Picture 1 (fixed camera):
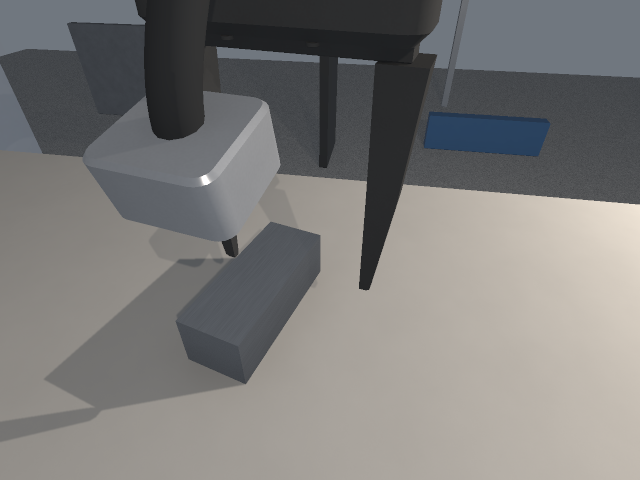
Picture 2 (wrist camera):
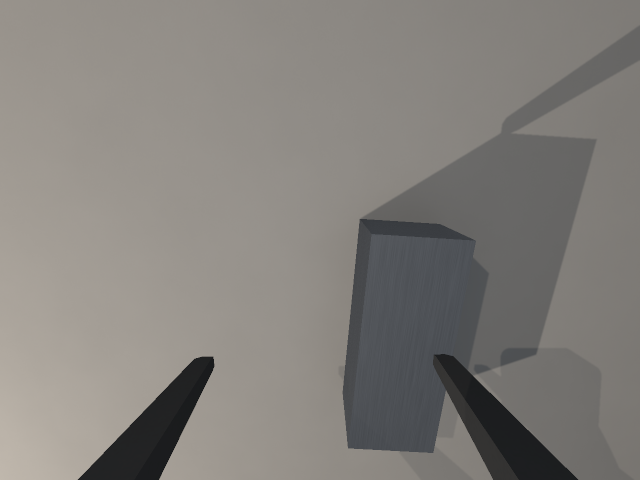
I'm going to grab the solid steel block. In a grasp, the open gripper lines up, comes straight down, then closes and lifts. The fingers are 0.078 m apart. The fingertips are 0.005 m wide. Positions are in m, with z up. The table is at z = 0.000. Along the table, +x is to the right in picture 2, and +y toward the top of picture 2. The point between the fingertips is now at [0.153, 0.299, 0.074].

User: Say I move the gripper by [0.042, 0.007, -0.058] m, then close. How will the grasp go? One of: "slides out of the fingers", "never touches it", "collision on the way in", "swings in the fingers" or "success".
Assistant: swings in the fingers
